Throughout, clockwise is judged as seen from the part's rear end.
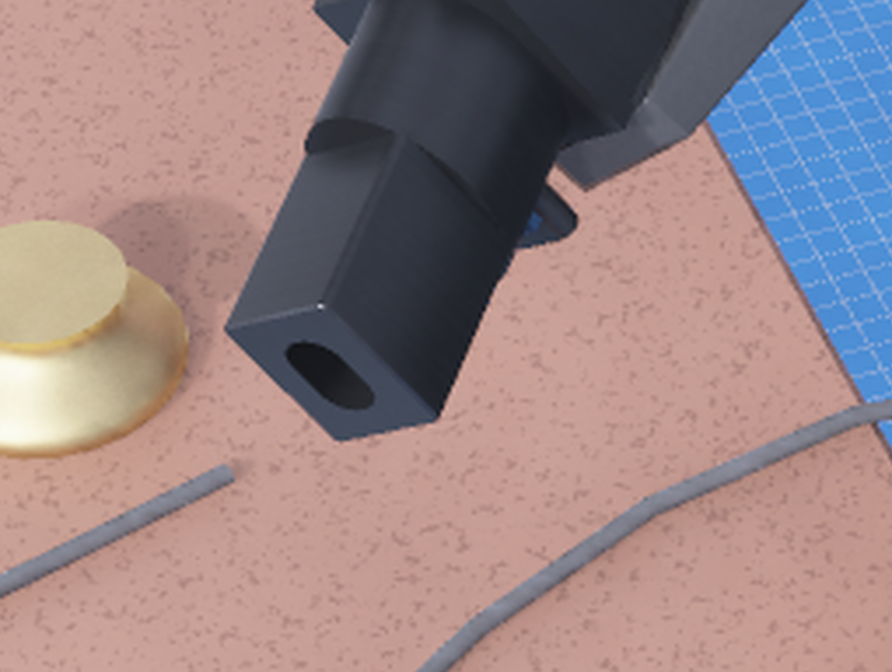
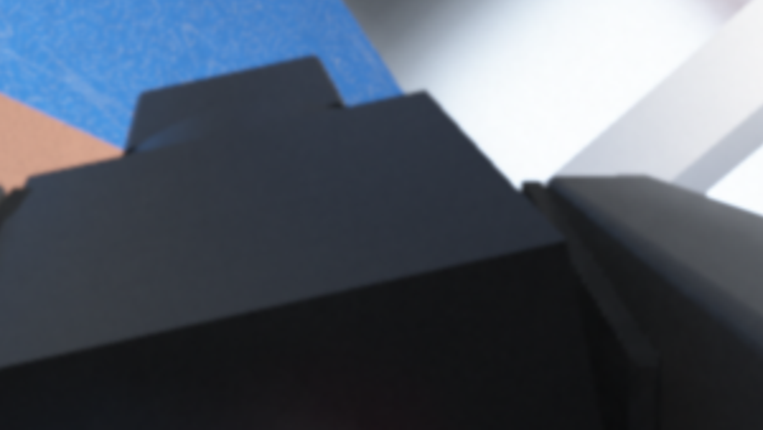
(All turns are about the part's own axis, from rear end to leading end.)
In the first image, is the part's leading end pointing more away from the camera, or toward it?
toward
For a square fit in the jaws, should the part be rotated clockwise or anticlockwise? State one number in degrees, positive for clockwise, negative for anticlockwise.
11
